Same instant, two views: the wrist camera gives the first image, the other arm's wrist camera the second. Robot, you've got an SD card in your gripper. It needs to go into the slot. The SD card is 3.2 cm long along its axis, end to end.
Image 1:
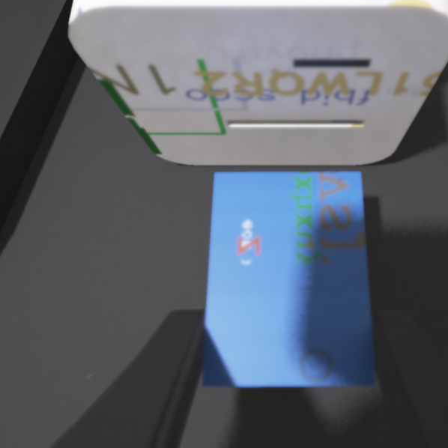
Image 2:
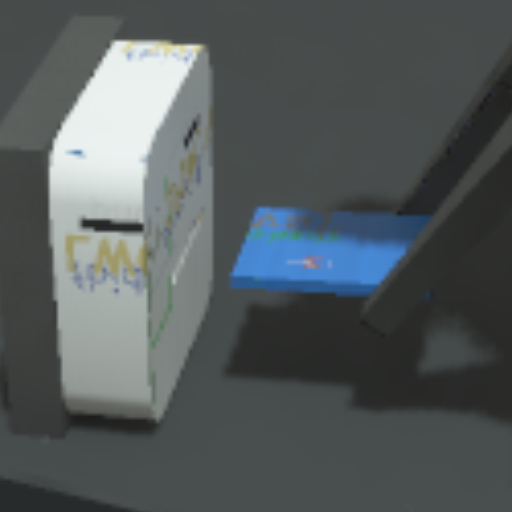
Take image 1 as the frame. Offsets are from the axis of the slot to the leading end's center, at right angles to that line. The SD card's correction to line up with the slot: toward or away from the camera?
Away

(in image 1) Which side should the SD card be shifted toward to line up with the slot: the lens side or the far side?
the far side

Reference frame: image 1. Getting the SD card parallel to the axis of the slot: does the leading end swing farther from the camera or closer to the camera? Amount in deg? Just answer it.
closer, 1 deg

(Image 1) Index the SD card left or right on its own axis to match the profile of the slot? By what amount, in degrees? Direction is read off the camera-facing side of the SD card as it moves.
0 deg

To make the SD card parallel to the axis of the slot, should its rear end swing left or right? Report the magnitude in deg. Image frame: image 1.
0 deg

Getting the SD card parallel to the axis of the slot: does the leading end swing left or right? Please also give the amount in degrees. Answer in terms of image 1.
0 deg

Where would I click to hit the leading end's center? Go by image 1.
(287, 173)

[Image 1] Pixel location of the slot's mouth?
(295, 123)

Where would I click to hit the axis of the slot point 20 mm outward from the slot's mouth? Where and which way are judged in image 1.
(295, 234)

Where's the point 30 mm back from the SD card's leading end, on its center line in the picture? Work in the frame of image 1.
(288, 370)

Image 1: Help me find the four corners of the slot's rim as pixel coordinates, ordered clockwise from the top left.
(225, 120), (365, 120), (363, 126), (227, 126)

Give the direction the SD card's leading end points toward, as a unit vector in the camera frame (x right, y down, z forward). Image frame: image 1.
[-0.01, -0.94, 0.35]

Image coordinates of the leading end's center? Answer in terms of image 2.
(244, 246)

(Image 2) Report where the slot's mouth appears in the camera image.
(187, 244)

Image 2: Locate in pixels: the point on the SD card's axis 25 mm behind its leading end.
(396, 254)

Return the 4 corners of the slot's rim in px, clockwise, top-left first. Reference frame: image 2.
(202, 204), (202, 217), (172, 286), (171, 272)

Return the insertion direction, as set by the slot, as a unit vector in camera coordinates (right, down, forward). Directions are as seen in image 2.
[-0.97, -0.11, 0.21]

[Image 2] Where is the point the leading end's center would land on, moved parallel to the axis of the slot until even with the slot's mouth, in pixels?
(185, 242)

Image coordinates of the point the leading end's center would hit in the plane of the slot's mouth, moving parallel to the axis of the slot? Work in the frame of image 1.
(287, 120)
